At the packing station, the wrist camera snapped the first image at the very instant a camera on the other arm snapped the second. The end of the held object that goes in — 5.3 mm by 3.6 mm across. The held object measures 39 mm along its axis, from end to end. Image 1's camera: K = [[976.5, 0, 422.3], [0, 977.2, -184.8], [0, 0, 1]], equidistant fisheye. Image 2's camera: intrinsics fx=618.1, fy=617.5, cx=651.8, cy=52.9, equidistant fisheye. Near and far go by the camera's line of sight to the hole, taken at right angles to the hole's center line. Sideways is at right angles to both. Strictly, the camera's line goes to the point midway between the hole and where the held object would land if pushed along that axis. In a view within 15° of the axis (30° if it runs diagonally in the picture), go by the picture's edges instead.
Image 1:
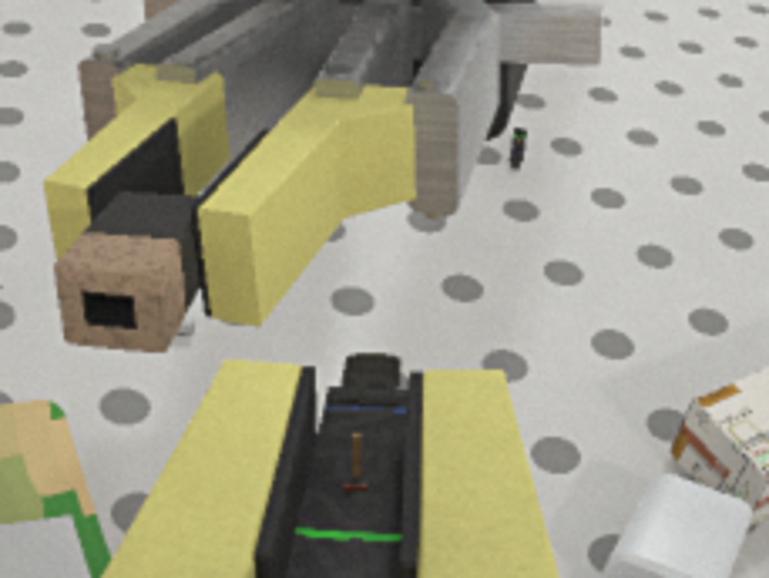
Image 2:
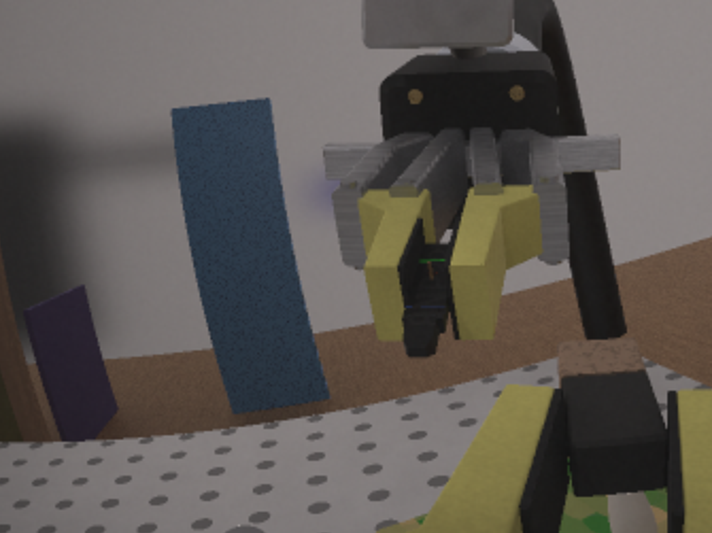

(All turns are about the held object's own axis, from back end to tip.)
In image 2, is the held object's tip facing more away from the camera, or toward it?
toward

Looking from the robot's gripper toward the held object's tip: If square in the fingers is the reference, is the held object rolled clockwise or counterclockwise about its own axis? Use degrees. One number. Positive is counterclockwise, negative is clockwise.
0

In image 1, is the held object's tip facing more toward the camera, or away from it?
away
